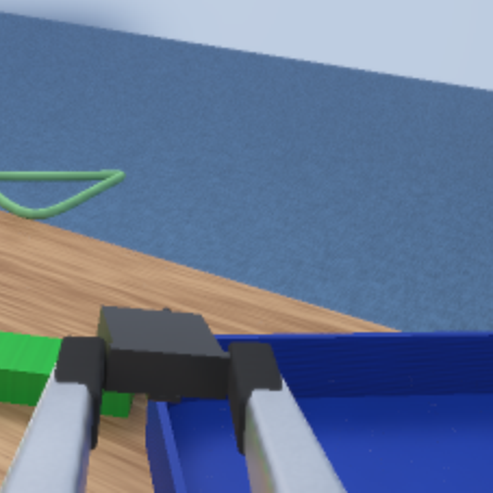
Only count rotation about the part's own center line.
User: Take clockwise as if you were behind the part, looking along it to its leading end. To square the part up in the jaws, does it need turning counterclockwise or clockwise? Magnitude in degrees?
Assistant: 7° counterclockwise
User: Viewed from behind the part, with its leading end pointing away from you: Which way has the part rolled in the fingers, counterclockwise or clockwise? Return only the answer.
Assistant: Clockwise
